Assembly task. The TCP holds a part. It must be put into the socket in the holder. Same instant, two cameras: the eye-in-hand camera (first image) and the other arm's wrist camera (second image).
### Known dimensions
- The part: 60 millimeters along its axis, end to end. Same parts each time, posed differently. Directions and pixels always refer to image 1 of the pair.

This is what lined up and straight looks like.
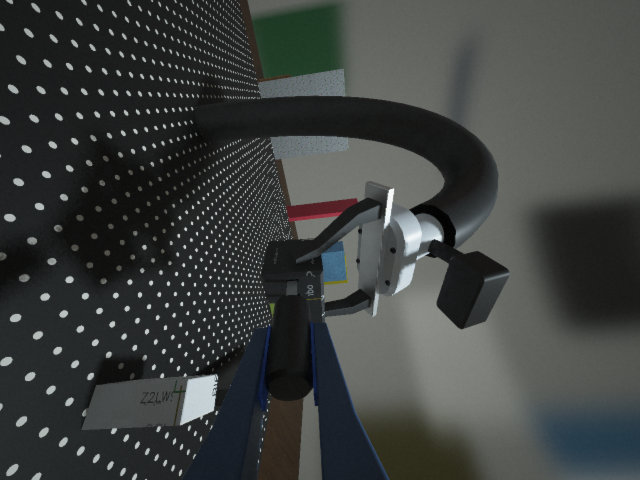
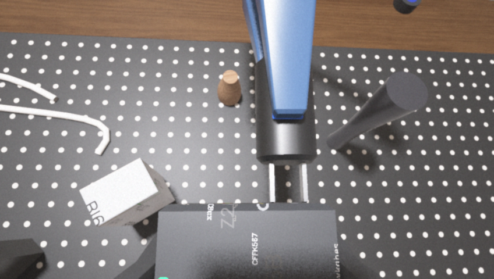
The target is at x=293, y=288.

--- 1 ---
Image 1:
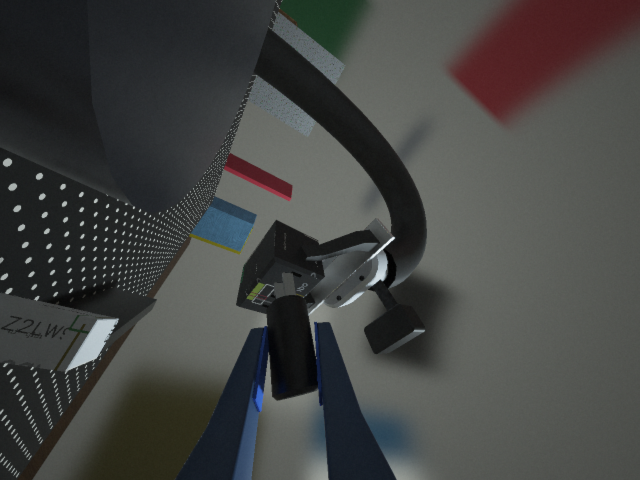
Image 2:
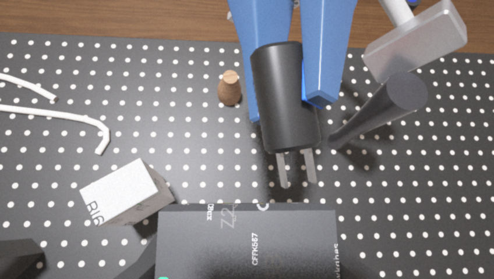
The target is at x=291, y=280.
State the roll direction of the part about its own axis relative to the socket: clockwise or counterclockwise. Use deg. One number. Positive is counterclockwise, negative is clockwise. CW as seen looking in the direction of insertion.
+7
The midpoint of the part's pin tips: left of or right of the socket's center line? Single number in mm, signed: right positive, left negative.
-5.1
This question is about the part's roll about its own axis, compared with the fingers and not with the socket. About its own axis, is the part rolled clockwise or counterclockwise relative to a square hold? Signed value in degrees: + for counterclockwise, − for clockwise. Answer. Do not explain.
-32
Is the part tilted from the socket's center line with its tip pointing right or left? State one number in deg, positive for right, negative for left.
-6
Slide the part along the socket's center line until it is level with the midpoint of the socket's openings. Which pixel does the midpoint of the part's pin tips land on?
x=282, y=269

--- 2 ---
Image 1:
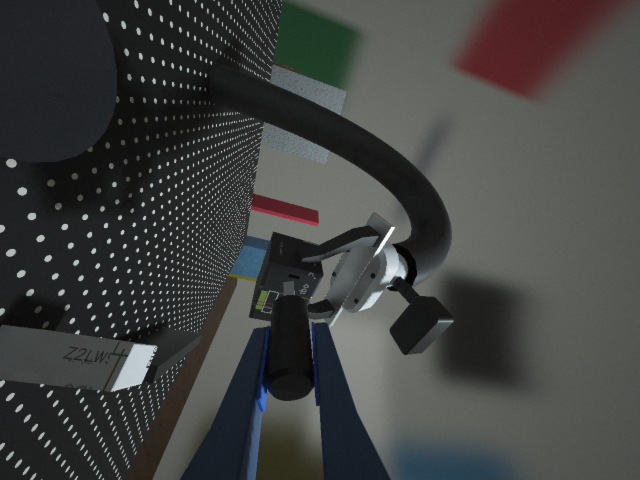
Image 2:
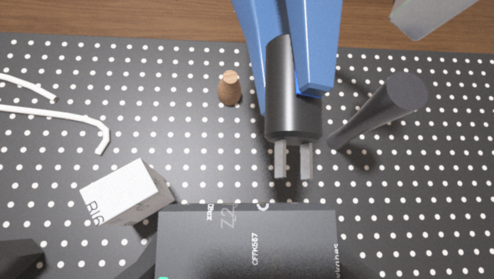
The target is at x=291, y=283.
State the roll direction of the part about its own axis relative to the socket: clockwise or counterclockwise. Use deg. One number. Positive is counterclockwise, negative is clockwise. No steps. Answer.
+24
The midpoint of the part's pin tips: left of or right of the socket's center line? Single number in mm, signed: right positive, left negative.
-0.7
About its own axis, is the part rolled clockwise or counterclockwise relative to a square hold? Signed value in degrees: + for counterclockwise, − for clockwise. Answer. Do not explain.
0
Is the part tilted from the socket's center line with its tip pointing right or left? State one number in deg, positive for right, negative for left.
-1
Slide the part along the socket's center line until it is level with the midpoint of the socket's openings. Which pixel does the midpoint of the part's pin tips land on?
x=290, y=279

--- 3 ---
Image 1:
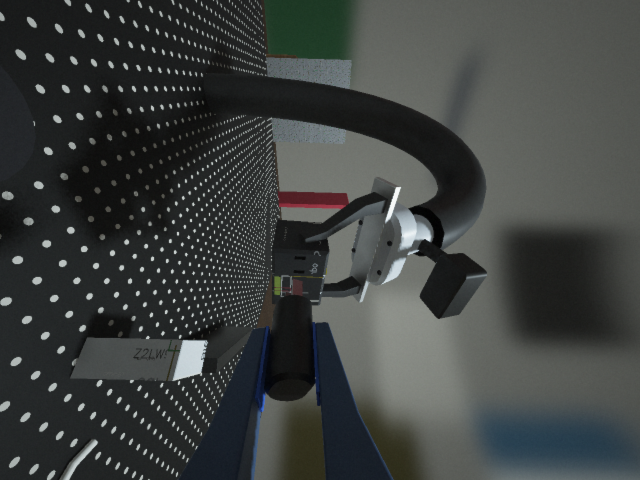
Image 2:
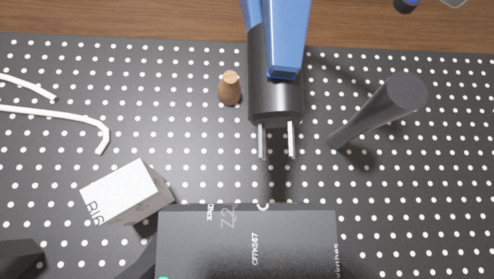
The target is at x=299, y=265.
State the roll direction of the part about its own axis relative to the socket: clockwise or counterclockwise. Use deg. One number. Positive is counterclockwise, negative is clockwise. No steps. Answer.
-18
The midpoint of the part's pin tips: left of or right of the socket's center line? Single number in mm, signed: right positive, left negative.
-3.6
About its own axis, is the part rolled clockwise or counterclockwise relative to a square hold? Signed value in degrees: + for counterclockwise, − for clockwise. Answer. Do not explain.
-27
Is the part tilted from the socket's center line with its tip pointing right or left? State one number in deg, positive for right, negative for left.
0
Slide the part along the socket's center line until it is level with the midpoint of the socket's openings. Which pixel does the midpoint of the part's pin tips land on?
x=294, y=268

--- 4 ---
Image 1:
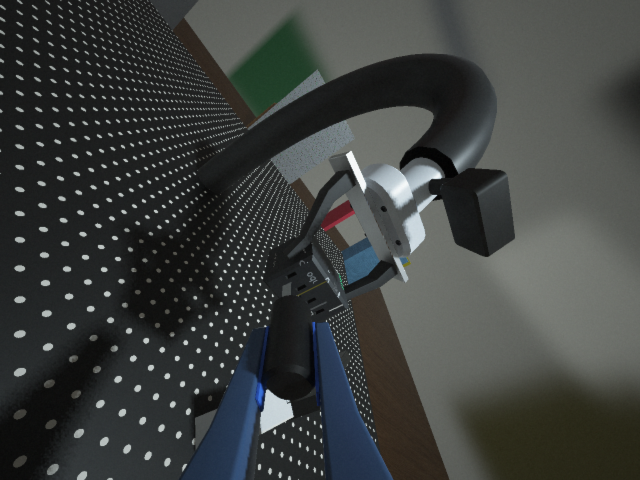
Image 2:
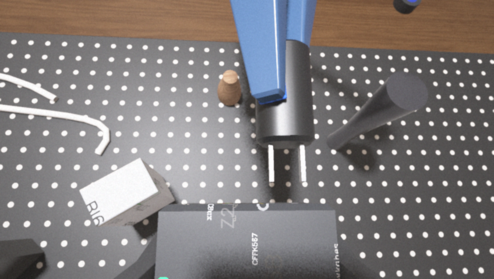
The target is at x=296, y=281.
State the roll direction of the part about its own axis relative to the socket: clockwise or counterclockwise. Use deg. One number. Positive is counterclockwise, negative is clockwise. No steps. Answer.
-2
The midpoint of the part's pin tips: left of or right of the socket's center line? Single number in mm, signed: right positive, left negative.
-2.2
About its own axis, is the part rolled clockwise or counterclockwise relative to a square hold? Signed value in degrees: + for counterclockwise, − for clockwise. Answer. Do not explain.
+25
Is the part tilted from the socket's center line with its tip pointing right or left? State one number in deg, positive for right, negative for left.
0
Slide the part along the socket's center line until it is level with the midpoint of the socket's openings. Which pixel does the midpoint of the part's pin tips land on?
x=292, y=283
